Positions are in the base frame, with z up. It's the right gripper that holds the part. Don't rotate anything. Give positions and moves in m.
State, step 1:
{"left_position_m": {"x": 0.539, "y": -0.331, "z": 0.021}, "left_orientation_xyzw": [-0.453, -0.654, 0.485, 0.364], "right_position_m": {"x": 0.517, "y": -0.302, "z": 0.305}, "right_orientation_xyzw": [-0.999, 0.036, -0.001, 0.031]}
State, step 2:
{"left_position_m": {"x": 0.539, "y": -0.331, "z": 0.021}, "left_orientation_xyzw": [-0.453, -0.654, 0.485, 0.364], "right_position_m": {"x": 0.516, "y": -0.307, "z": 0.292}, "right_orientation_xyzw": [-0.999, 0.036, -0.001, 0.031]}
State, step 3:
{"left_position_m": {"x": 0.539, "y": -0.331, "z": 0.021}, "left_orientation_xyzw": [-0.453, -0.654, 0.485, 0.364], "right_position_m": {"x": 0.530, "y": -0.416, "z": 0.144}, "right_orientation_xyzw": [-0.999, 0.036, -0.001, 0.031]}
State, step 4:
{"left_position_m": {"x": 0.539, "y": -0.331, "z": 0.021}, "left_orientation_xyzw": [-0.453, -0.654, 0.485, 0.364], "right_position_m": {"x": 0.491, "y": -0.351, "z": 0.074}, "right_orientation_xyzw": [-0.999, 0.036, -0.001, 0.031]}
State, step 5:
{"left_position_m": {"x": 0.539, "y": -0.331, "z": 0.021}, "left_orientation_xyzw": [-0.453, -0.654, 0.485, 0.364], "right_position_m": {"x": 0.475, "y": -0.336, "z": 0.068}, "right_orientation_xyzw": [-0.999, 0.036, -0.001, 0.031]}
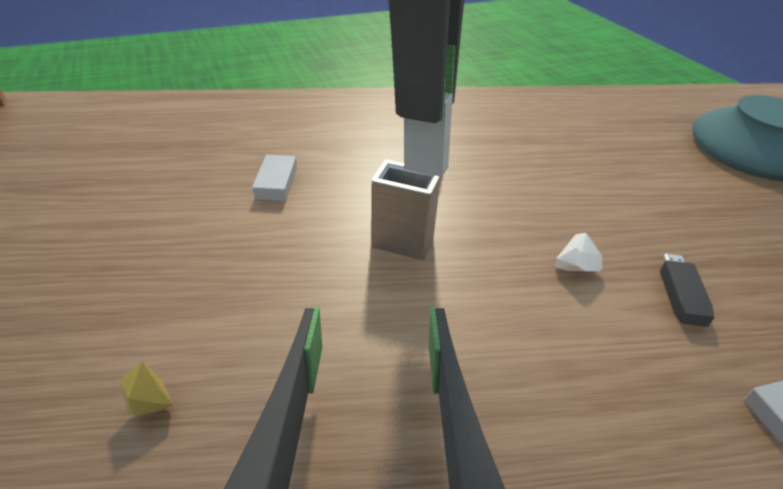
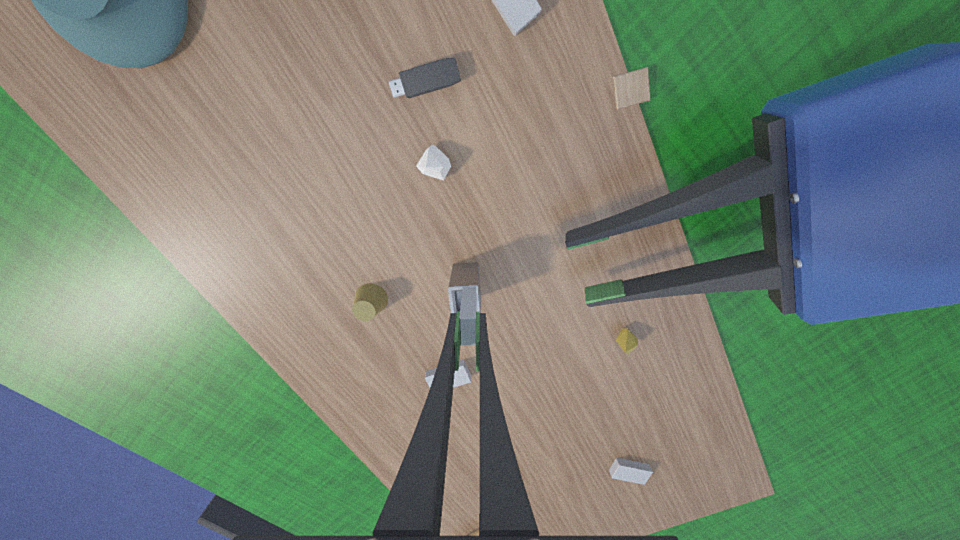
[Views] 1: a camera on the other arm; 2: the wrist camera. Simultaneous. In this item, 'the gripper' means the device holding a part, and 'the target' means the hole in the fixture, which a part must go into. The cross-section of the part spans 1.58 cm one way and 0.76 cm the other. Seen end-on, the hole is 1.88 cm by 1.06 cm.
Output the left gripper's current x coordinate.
0.539 m

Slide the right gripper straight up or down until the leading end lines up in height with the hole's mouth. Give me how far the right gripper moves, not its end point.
{"x": 0.000, "y": 0.000, "z": -0.008}

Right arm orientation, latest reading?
[-0.999, 0.036, -0.001, 0.031]

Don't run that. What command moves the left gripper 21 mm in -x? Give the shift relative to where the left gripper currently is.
{"x": -0.021, "y": 0.000, "z": 0.000}
